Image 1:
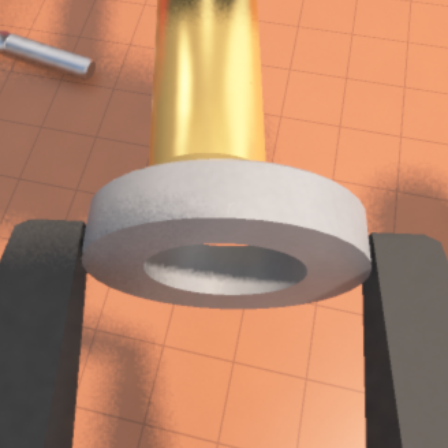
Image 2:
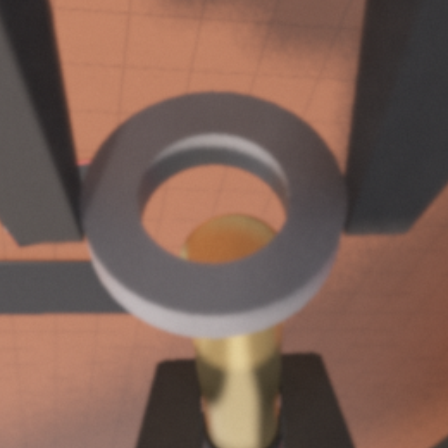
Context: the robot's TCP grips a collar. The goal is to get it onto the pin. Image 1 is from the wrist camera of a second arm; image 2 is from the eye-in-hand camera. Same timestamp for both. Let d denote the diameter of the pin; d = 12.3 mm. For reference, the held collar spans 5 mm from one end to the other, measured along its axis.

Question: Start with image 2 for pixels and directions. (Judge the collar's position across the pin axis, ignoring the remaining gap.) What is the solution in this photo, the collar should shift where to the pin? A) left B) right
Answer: B
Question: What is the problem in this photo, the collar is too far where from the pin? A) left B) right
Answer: A
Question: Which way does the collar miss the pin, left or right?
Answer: left
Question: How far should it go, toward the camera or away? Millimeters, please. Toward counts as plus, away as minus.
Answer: +2.3 mm
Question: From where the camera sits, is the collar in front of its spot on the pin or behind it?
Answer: behind
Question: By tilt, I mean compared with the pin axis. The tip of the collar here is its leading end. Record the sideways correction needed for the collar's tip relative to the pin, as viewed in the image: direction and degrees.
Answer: Right, 2°
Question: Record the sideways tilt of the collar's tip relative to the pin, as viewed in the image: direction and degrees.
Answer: Left, 2°
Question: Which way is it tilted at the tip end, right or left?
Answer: left
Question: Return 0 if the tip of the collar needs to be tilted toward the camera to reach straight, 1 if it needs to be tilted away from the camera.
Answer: 0
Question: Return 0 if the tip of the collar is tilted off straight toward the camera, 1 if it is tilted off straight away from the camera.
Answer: 1
